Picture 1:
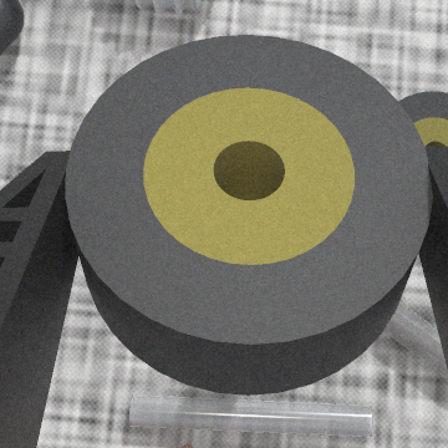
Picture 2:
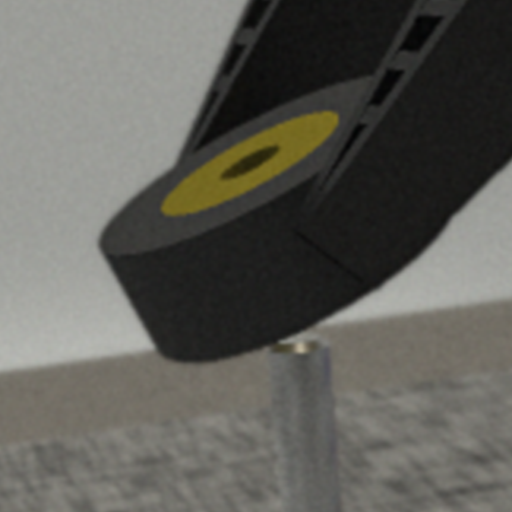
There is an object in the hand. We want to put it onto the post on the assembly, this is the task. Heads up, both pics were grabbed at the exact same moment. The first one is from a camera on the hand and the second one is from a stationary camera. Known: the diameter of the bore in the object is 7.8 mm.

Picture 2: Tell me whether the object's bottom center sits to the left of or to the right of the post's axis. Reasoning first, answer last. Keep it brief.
Bottom at [309, 273], post at [297, 337]
Gap along the axis ≈ 7.7 mm
Pushed straight on, it lands at [314, 337]
Its miss has a component of 17.1 px to the right
Scale that way ≈ 8.53 px/mm
Offset = 17.1 / 8.53 = 2.0 mm
Answer: Right

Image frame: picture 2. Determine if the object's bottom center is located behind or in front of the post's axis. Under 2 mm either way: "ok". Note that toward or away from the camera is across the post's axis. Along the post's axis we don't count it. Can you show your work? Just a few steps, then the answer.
Bottom at [309, 273], post at [297, 337]
Gap along the axis ≈ 7.7 mm
Pushed straight on, it lands at [314, 337]
Its miss has a component of 1.4 px toward the viewer
Scale that way ≈ 1.86 px/mm
Offset = 1.4 / 1.86 = 0.8 mm
Answer: ok

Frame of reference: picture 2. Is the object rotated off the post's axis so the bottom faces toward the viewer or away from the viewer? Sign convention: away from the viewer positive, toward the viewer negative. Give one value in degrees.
7

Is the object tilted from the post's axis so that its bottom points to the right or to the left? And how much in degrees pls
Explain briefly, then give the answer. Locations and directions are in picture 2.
Bottom at [309, 273]
10 mm back along its center line: [269, 199]
If it were straight, that would be at [301, 187]
The difference has a component of 33.2 px to the left
At about 8.67 px/mm, that's 33.2 / 8.67 = 3.8 mm
Its back end leans asin(3.8 / 10) = 22° that way, so its bottom points to the right
Answer: Right, 22°

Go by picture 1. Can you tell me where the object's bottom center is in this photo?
[245, 237]

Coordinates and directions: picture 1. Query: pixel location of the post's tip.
[256, 230]

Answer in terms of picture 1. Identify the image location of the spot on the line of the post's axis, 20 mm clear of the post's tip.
[258, 210]

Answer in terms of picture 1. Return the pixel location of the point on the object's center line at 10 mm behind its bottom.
[248, 193]

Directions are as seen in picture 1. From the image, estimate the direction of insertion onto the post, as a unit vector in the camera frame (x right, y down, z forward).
[0.01, 0.23, 0.97]

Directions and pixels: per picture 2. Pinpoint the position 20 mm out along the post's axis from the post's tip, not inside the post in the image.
[282, 168]

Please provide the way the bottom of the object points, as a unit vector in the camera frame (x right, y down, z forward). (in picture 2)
[0.45, 0.84, 0.28]

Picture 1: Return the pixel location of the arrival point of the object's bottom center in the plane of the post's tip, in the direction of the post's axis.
[246, 243]

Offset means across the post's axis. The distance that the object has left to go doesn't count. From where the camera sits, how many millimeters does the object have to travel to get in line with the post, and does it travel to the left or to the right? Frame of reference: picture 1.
1.4 mm, to the right
